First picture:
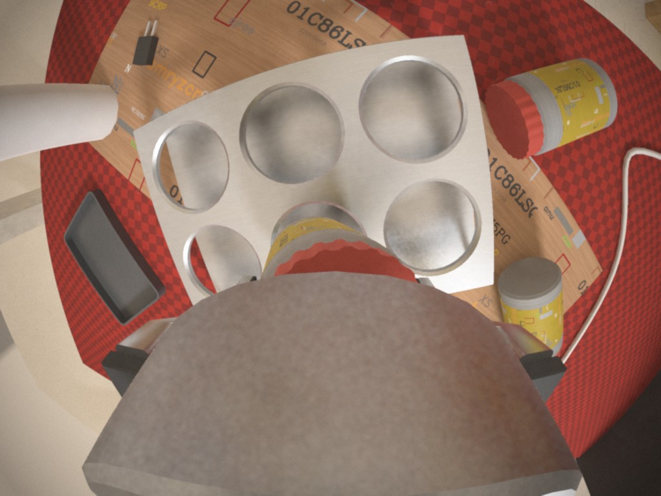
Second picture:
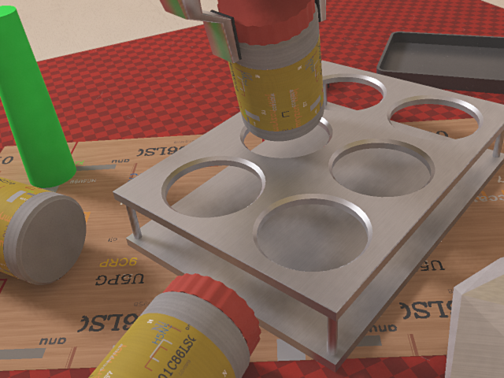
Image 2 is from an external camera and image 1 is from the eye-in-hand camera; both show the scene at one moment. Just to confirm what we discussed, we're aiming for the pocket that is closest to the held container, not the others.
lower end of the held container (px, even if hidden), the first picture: [315, 263]
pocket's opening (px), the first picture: [319, 250]
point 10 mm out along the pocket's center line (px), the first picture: [316, 256]
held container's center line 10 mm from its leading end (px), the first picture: [317, 268]
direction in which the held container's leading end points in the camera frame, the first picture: [-0.15, -0.18, 0.97]
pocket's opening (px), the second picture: [286, 132]
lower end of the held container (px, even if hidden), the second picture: [283, 111]
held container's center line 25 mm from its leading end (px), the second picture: [278, 83]
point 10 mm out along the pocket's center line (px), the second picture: [285, 119]
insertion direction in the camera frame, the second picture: [0.08, 0.80, 0.59]
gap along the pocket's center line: 14.8 mm
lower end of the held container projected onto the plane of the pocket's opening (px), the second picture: [284, 131]
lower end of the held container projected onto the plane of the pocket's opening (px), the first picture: [319, 253]

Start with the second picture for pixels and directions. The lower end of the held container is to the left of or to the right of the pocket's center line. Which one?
left

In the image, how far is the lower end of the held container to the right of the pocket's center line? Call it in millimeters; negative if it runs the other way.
-1.3

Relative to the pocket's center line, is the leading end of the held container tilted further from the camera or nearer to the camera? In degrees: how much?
18 degrees further

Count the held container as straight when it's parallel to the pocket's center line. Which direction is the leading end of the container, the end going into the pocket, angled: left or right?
right

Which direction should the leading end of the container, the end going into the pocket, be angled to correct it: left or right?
left

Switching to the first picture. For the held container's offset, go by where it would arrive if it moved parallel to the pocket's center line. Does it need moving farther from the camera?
No.

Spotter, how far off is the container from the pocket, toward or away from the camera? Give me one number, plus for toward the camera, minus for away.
-2.0 mm
